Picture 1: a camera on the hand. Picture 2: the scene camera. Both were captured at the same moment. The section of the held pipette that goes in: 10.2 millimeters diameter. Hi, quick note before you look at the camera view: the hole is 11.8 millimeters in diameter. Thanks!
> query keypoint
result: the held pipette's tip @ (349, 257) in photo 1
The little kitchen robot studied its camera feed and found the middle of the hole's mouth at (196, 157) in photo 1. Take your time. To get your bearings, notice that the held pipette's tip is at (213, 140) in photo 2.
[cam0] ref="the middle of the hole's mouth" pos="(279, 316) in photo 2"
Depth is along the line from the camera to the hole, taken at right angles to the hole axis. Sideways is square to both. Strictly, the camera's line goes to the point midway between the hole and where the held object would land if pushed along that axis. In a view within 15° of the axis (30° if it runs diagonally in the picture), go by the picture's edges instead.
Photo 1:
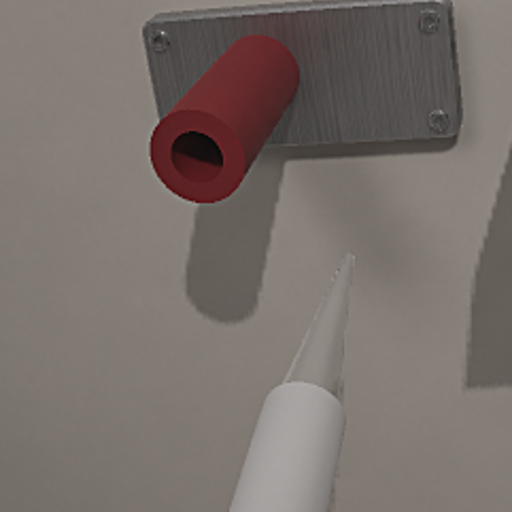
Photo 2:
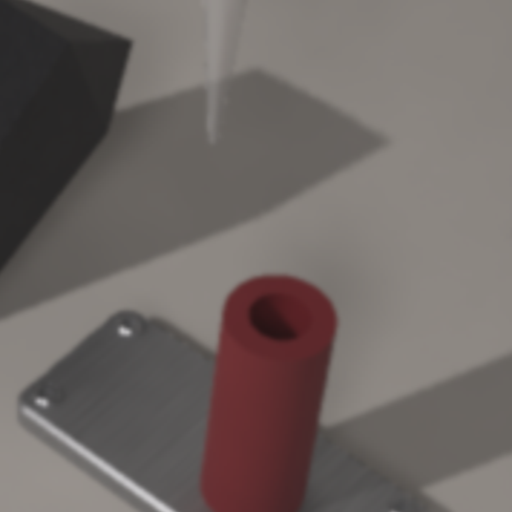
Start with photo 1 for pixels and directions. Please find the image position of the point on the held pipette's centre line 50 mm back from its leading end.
(305, 412)

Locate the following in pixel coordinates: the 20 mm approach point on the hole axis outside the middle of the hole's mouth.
(164, 200)

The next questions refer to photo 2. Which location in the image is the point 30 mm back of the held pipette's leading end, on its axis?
(223, 23)

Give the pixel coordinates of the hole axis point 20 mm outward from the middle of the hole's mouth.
(291, 243)

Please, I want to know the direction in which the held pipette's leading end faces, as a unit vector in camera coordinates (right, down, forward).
[0.00, 0.67, 0.74]

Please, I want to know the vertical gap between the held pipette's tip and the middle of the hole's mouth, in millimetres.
10.7 mm

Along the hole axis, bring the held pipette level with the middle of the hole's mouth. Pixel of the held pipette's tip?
(208, 179)

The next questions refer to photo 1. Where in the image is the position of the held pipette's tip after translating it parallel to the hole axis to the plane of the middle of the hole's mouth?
(357, 231)
